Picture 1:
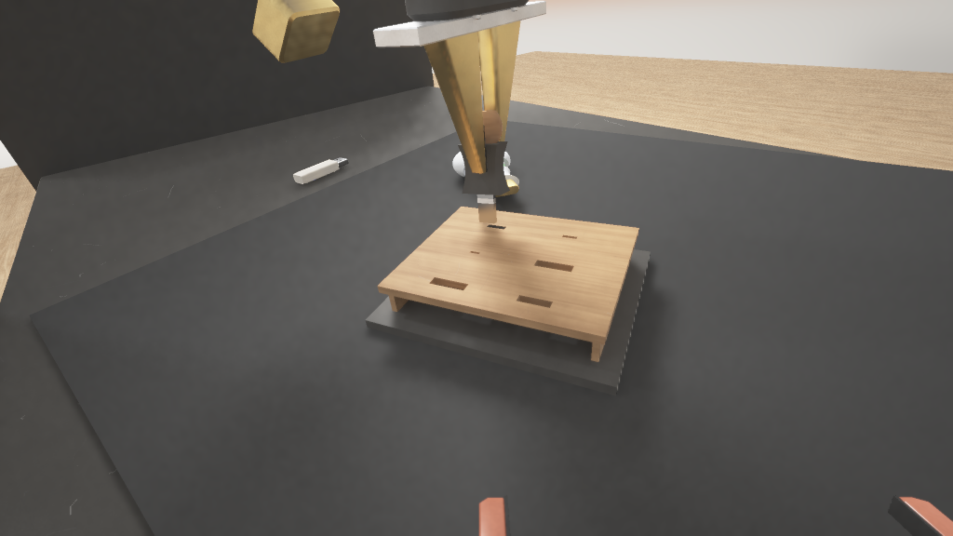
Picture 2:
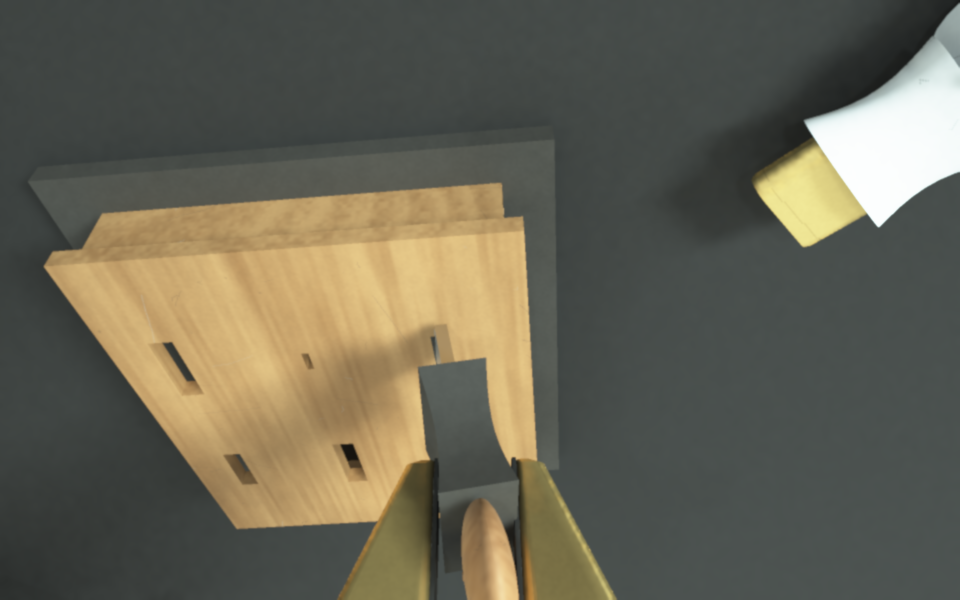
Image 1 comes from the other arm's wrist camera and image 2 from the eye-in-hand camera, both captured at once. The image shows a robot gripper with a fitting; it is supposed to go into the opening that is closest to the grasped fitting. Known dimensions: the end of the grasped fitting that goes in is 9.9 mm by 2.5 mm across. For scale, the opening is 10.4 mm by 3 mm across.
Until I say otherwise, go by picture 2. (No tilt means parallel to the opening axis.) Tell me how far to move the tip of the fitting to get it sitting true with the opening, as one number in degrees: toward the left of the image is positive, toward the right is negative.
-9°
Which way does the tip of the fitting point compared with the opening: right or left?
Left
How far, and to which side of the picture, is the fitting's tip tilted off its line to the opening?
9° to the left
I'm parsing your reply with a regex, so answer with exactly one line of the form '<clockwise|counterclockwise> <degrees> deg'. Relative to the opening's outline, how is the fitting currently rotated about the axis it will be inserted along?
clockwise 5 deg
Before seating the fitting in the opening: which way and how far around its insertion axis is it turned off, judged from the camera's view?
clockwise 5°
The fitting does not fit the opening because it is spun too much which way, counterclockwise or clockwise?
clockwise
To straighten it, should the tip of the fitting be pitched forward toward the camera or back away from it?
The tip should be pitched forward toward the camera.
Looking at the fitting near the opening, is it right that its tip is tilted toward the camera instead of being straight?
No
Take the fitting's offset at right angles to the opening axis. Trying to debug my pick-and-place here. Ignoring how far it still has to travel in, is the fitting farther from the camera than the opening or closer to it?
Closer
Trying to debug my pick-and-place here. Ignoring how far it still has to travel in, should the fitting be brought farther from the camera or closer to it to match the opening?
Farther
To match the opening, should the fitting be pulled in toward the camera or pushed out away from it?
Pushed out
